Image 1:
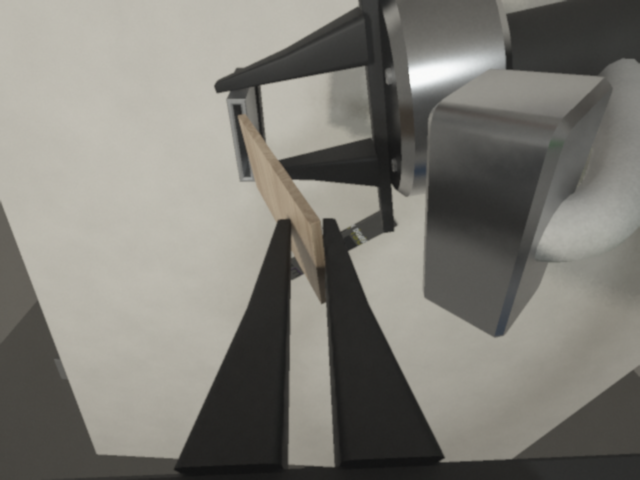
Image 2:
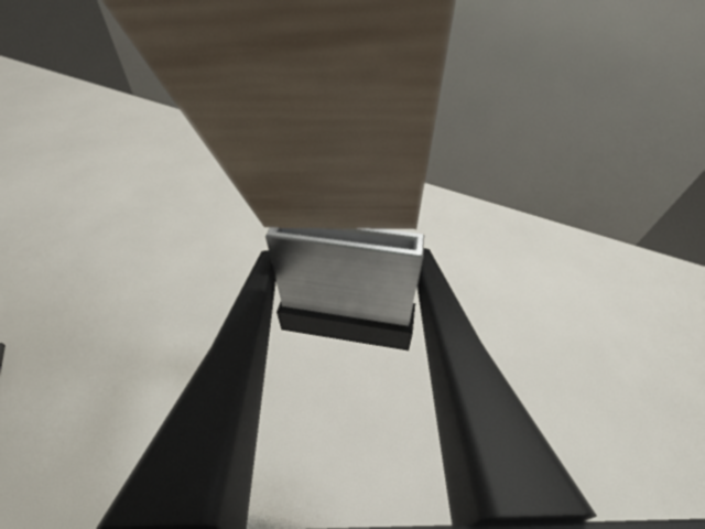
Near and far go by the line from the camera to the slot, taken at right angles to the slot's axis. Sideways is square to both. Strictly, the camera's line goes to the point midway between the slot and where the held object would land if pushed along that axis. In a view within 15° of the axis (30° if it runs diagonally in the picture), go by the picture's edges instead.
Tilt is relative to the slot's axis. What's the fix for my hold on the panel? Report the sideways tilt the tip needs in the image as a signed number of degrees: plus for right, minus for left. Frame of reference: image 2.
-6°
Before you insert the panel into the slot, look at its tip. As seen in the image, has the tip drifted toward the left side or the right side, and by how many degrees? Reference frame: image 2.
The right side, 6 degrees
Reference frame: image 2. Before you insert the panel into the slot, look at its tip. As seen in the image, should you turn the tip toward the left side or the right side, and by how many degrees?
The left side, 6 degrees
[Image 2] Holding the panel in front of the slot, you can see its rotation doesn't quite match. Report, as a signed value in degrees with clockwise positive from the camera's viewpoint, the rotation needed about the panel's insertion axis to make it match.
+6 degrees
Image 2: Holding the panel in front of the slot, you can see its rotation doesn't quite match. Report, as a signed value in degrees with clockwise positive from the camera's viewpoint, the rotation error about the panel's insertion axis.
-6 degrees
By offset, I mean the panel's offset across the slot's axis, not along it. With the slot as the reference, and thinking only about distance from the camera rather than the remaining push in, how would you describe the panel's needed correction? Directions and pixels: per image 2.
Further from the camera
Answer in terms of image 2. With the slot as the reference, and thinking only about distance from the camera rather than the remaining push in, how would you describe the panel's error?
Closer to the camera than the target
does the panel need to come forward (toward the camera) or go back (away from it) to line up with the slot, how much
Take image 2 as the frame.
back, 4.4 mm
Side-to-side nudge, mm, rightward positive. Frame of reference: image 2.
1.1 mm
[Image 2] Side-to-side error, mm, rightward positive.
-1.1 mm
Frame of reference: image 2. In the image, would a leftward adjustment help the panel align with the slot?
No
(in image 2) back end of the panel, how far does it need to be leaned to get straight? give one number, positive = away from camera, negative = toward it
+21°
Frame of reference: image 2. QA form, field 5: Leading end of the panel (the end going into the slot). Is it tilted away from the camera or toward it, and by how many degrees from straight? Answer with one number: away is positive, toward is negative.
21°
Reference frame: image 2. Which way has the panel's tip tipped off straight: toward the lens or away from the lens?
Away from the lens, by 21°.
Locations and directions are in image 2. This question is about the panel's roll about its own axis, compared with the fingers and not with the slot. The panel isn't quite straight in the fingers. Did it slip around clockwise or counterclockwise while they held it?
It slipped around counterclockwise, 6 degrees.
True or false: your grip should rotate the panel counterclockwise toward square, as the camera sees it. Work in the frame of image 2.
False
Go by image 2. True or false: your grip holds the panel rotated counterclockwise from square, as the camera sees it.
True
